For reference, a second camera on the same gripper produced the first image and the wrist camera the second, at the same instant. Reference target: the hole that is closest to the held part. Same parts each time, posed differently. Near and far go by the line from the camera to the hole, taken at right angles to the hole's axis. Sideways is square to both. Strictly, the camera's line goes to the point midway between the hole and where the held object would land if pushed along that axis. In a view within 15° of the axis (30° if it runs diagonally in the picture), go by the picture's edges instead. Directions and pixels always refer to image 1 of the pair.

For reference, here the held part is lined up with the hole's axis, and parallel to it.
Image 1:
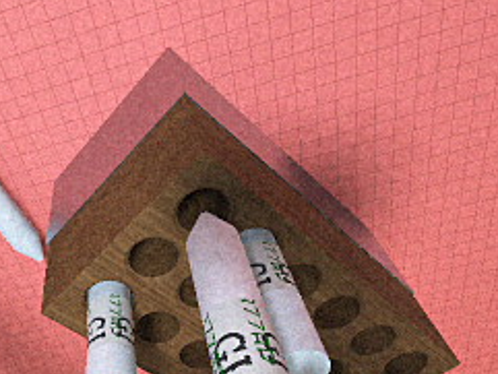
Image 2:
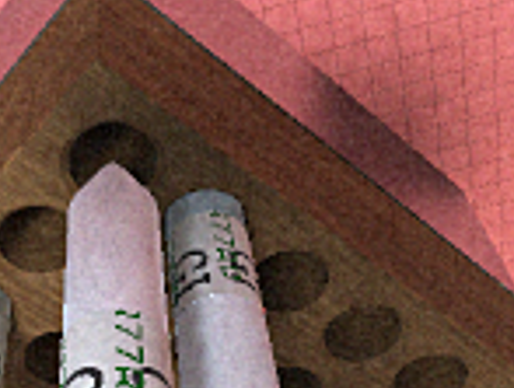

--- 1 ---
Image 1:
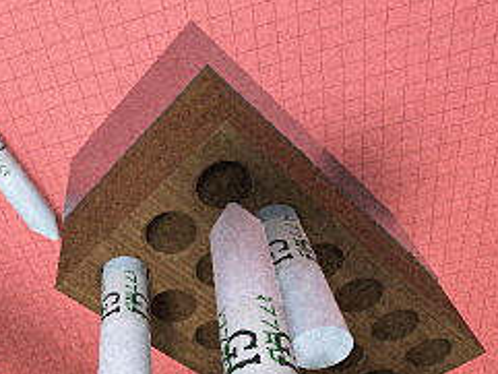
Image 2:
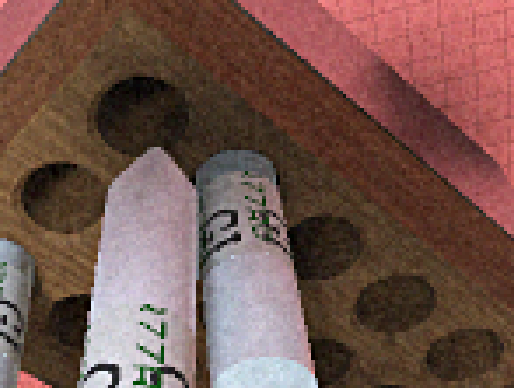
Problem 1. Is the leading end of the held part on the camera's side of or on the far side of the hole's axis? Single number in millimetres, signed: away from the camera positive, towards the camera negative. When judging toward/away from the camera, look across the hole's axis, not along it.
7.2
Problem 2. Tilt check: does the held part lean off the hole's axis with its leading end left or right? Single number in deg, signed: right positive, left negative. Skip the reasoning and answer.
4
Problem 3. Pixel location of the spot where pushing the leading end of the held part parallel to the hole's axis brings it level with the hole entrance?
[231, 202]
